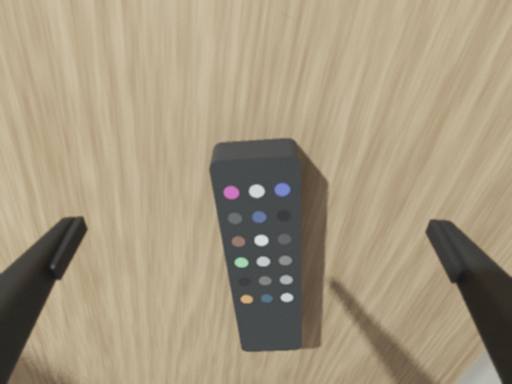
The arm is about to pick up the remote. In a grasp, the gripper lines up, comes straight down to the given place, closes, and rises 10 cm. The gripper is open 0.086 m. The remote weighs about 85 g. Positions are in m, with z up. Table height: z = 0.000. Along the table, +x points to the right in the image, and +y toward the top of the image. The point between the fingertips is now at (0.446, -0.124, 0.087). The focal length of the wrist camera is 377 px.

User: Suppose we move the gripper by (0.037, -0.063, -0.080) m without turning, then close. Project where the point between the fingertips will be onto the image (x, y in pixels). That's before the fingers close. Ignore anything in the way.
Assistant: (327, 211)

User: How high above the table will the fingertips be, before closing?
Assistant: 0.007 m

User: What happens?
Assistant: A finger hits the remote on the way in.
